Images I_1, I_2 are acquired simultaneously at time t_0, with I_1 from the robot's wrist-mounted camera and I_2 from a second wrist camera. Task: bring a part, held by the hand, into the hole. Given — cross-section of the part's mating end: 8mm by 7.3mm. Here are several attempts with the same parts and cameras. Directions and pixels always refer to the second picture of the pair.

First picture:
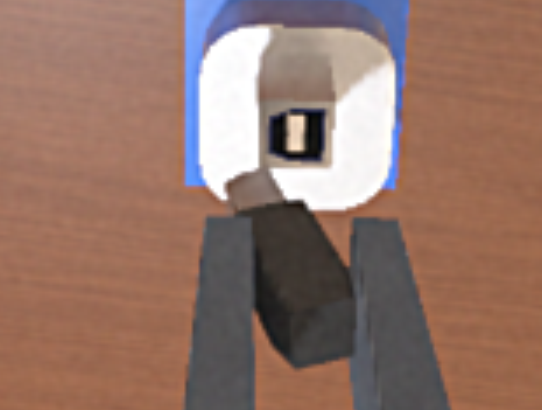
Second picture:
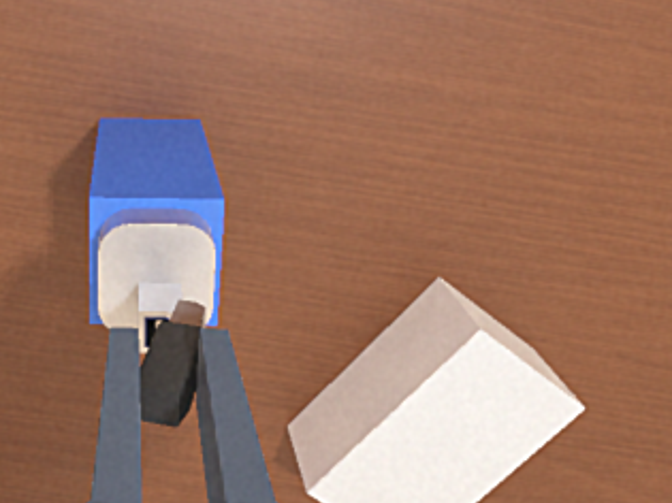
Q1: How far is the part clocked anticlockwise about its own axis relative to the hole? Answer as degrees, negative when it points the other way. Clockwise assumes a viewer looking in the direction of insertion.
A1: 3

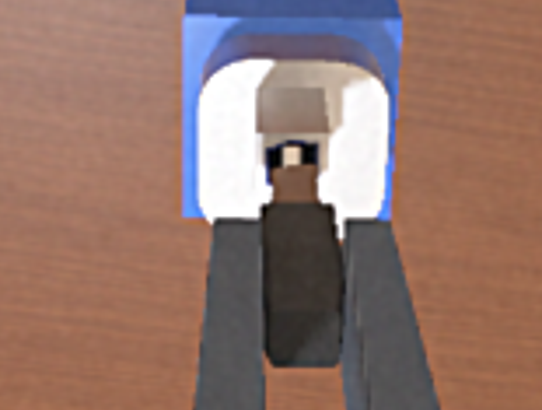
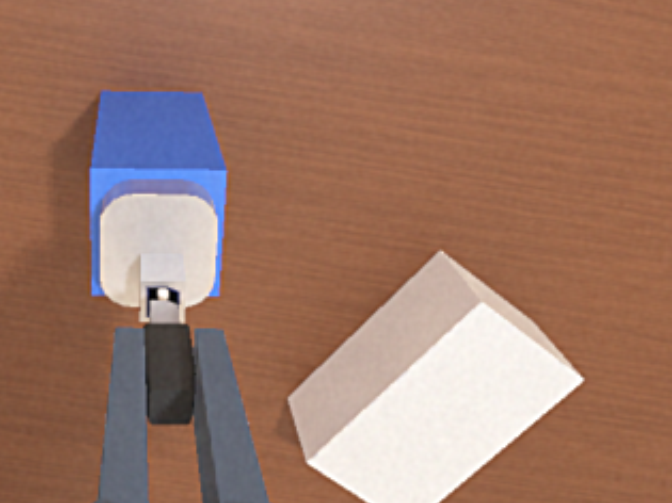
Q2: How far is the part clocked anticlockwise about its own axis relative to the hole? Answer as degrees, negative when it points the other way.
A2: 0
